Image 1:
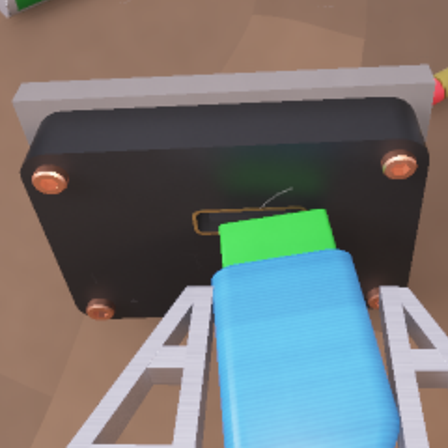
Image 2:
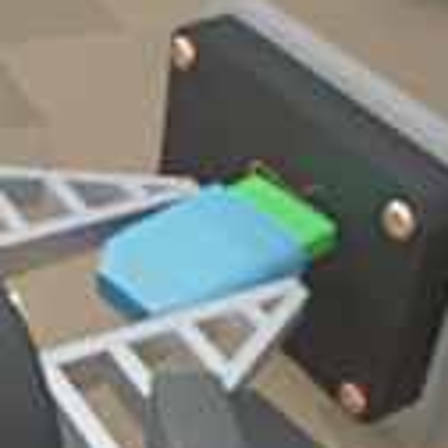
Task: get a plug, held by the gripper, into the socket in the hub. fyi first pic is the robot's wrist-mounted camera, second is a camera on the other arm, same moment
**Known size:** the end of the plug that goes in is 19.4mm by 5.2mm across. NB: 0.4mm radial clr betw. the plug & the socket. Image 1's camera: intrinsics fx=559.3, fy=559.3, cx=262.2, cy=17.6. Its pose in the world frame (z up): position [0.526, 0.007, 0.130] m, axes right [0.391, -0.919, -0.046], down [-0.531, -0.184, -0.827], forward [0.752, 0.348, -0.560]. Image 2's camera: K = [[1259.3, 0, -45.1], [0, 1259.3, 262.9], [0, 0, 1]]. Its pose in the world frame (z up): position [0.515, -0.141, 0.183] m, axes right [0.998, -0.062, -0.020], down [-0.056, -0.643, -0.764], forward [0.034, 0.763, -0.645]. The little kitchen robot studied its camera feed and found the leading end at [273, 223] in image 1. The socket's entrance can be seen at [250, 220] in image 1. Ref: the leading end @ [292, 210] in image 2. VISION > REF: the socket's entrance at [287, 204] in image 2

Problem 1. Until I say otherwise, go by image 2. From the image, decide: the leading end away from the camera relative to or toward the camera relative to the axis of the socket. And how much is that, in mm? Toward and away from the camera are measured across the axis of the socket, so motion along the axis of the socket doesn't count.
4.7 mm toward

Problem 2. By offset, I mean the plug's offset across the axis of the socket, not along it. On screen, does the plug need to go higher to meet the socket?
Yes

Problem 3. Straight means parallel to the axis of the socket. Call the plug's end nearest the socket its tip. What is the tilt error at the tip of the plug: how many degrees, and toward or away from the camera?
4° away from the camera

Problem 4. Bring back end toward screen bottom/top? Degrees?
Toward screen top, 7°

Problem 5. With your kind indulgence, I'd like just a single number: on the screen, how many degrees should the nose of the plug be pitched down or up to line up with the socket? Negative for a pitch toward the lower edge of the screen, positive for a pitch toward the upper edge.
-7°
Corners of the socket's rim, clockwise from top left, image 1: [195, 213], [303, 208], [304, 228], [198, 232]
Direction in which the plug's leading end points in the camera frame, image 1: [-0.15, -0.57, 0.81]
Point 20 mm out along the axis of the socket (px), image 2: [198, 237]
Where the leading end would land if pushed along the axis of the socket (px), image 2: [304, 206]
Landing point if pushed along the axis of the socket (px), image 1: [272, 211]
